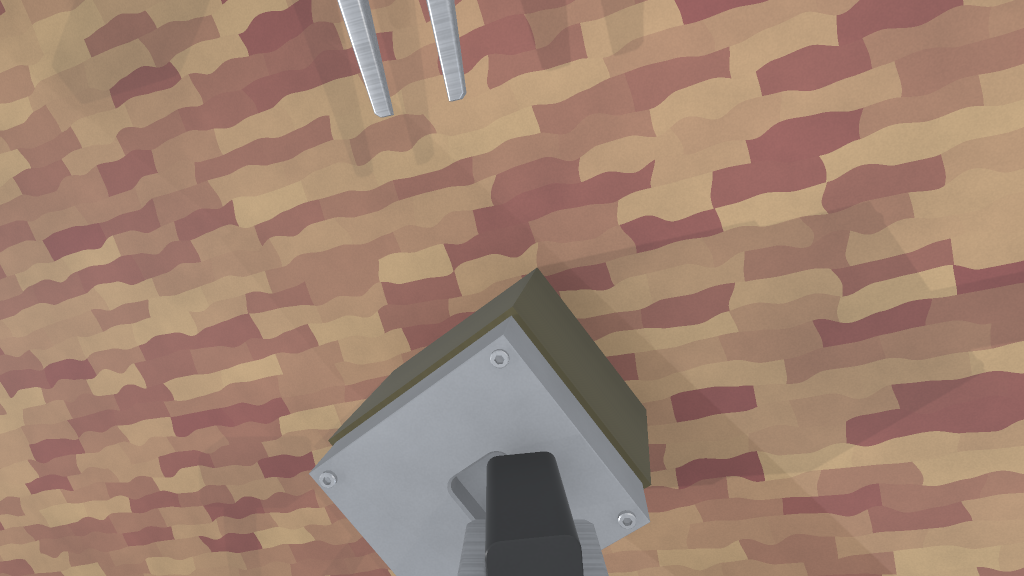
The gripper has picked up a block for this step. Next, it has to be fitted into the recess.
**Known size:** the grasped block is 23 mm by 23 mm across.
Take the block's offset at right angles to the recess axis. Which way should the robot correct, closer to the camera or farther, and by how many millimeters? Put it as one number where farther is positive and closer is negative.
+7.1 mm
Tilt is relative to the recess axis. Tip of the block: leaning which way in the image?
Left
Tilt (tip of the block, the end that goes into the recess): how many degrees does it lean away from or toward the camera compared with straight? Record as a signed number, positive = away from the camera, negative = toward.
9°
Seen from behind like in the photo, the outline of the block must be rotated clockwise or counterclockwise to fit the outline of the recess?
counterclockwise
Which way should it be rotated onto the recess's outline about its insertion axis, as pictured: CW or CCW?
CCW
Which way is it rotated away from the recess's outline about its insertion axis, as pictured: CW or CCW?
CW
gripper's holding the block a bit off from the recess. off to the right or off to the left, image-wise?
to the right
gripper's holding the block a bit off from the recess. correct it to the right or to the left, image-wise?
to the left
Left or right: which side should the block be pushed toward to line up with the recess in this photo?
left
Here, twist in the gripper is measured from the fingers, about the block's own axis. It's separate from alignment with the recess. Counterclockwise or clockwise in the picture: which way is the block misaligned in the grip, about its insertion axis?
counterclockwise
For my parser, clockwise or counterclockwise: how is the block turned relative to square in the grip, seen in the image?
counterclockwise
